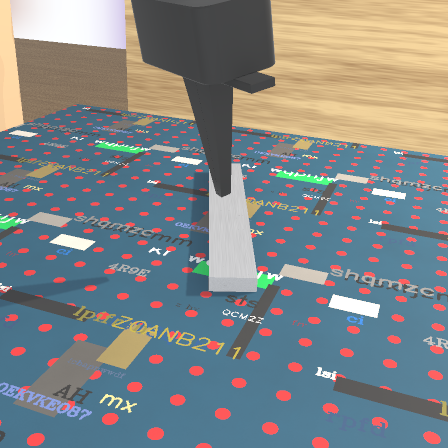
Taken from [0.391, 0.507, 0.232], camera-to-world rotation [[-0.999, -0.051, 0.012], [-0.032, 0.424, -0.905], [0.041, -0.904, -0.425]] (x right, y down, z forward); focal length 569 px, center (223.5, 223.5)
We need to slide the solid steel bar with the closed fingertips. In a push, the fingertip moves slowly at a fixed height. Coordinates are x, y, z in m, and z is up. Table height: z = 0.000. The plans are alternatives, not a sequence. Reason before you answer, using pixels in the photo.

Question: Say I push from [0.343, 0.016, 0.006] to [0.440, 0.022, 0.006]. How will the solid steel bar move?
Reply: Center of mass: [227, 213]
Path: [281, 221] to [179, 218]
Looking along the push, its line passes 0.015 m left of the center of mass.
Pushing on the left turns it clockwise.
Answer: It slides, and turns clockwise by about 30° (seen from above).

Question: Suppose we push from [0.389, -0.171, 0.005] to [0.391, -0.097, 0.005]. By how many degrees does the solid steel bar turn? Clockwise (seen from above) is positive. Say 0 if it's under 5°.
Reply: Center of mass: [227, 213]
Path: [235, 157] to [232, 178]
The line of the push goes through the center of mass.
That leaves almost no lever to turn it.
Answer: 0
